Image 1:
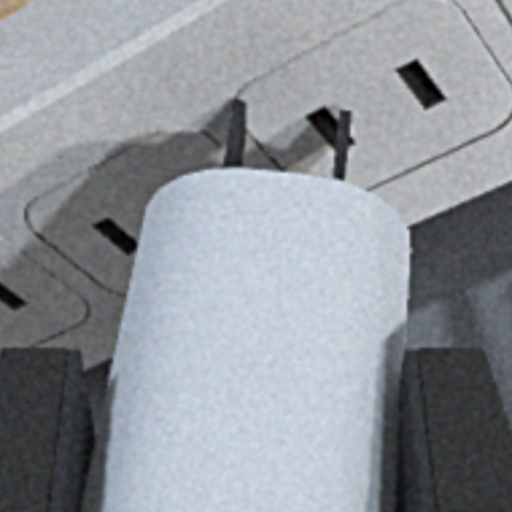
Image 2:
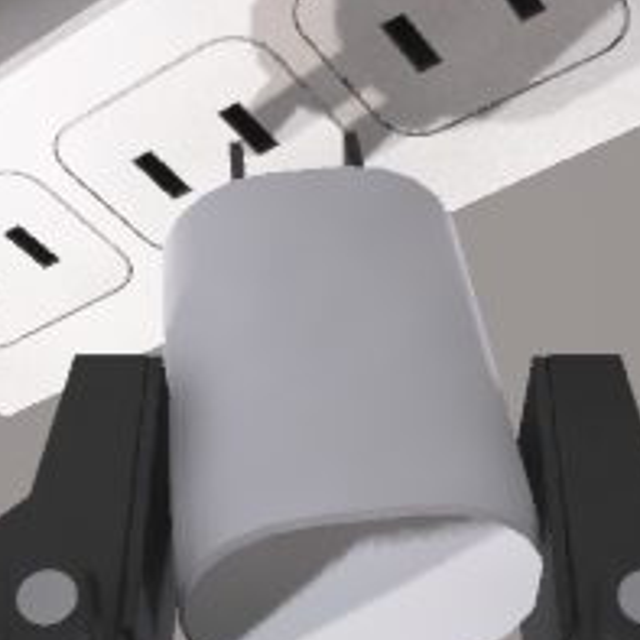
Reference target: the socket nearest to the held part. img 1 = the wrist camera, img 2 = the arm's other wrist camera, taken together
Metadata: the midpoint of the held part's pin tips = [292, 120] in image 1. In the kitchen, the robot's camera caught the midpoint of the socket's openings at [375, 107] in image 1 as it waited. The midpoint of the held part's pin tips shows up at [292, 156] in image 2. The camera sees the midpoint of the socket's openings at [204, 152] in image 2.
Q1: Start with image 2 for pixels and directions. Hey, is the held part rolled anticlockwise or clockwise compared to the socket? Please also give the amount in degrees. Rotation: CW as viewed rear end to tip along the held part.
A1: clockwise, 34.6°

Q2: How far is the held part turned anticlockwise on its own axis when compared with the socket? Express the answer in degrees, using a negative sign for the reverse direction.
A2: -34.6

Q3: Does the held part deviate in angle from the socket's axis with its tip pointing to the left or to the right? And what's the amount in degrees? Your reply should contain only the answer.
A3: left, 7.3°

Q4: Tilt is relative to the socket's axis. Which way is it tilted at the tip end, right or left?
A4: left

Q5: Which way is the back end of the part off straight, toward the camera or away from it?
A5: Toward the camera, by 6.7°.

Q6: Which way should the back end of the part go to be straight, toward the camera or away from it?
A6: Away from the camera, by 6.7°.

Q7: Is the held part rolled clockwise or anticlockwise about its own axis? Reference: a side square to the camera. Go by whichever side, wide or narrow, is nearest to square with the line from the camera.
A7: clockwise

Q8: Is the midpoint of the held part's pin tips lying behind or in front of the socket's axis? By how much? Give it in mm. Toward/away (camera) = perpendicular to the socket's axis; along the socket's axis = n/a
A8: in front, 2 mm

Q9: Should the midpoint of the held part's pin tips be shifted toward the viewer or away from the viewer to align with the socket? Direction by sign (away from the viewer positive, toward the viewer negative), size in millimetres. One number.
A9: 2

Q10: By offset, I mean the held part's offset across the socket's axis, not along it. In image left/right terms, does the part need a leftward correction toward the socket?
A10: Yes

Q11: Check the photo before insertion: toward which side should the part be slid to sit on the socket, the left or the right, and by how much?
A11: The left, 10 mm

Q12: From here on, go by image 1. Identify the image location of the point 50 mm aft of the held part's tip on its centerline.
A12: [240, 498]

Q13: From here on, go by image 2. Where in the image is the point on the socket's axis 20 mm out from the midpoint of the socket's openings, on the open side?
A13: [187, 283]

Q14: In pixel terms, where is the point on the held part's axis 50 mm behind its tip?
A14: [349, 508]

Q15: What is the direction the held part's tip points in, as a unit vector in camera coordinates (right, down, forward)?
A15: [-0.13, -0.68, 0.73]

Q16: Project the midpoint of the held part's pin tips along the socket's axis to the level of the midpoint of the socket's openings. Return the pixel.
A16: [293, 148]

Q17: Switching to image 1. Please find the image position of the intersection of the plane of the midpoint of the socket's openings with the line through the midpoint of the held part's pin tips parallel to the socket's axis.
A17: [292, 113]
